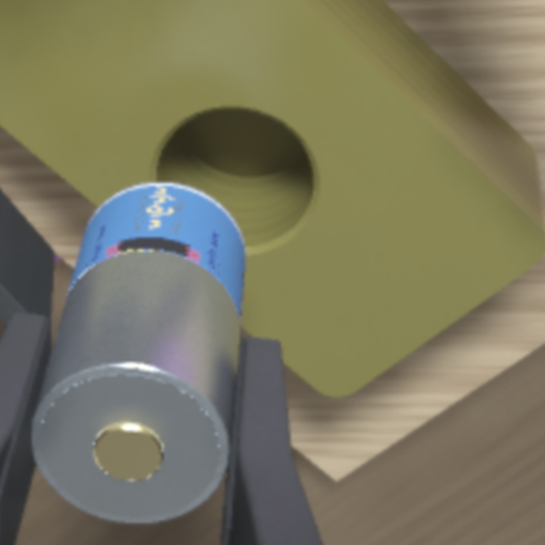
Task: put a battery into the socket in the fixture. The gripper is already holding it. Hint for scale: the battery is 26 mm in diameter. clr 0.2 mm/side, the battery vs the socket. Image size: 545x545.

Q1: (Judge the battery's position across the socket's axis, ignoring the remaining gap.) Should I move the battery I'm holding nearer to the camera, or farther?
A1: I should move it nearer.

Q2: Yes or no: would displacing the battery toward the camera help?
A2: Yes

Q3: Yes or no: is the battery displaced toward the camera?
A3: No

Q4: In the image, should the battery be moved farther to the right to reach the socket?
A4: Yes

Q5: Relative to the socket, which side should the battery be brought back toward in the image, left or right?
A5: Right

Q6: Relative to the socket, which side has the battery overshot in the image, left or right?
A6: Left

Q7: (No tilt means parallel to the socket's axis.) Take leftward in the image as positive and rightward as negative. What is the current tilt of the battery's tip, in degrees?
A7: 2°

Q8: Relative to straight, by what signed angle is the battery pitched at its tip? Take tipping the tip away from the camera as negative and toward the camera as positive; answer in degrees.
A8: -4°
